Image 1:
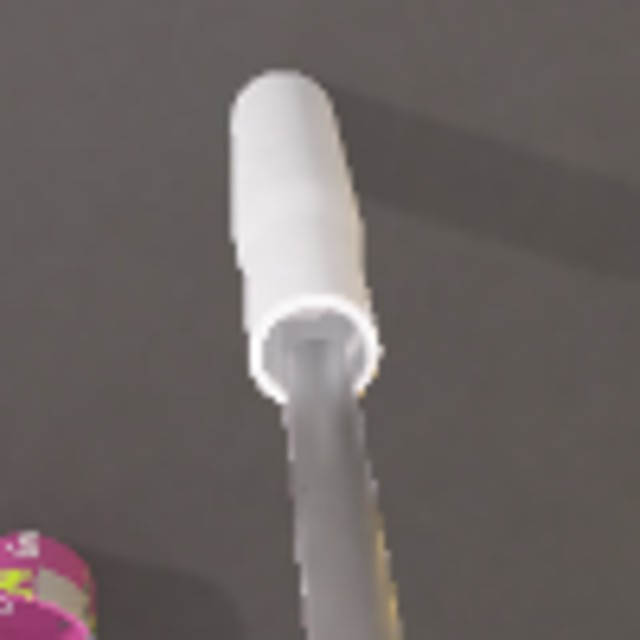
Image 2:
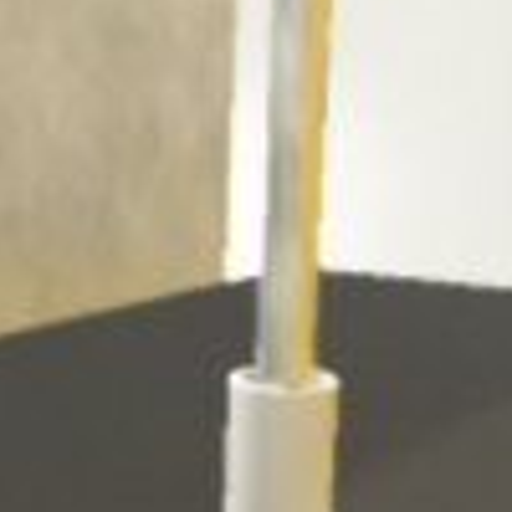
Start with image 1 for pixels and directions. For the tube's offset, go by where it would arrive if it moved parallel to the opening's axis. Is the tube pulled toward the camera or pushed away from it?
pushed
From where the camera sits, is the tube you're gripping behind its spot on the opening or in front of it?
Behind
